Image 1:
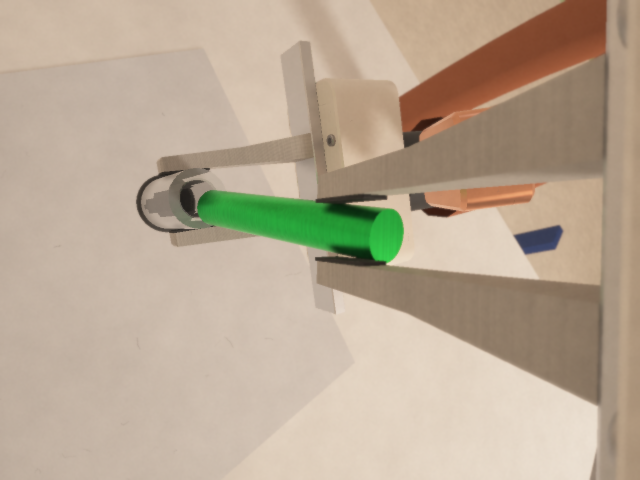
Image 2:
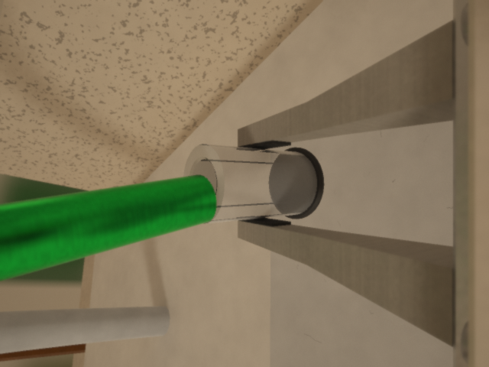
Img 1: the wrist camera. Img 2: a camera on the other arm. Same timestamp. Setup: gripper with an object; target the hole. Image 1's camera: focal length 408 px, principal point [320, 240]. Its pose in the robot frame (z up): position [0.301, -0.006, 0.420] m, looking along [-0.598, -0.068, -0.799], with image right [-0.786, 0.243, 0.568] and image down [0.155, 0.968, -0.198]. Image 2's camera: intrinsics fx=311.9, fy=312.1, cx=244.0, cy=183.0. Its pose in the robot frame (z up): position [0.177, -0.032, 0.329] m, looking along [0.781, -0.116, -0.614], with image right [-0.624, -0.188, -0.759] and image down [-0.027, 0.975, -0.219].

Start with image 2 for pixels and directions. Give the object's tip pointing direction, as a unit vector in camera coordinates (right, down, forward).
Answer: [0.71, -0.14, 0.69]

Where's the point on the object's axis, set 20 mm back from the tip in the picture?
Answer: [122, 215]

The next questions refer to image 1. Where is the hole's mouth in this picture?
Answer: [199, 198]

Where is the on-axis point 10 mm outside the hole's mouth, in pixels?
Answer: [210, 196]

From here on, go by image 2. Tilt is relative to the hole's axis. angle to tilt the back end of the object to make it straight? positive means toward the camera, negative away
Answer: -5.1°

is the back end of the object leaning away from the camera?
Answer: no

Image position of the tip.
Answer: [201, 198]

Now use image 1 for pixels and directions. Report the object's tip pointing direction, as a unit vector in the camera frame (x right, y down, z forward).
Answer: [-0.69, -0.14, 0.71]

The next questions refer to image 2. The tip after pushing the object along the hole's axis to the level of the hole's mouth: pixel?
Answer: [209, 198]

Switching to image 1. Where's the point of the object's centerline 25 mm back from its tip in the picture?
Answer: [255, 214]

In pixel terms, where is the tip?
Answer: [213, 207]

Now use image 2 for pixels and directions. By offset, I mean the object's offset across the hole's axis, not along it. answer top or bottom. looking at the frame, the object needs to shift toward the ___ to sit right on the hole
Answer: top

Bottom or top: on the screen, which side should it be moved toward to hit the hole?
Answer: top

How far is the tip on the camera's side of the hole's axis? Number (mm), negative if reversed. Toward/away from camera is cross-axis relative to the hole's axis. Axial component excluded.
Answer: +3

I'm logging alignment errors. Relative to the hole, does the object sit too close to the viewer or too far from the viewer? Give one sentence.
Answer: It sits too close to the viewer.

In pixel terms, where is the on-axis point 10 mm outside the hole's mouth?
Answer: [165, 184]

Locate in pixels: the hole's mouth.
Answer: [201, 183]

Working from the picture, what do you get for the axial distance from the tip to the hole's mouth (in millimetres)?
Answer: 2

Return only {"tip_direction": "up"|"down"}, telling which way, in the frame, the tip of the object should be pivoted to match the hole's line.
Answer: {"tip_direction": "down"}

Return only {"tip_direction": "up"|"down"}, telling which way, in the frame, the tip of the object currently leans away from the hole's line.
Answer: {"tip_direction": "up"}

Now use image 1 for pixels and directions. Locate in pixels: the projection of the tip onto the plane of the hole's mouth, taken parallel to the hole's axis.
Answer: [210, 207]

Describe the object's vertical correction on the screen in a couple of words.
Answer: Move it up

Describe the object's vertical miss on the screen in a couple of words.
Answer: Too far down
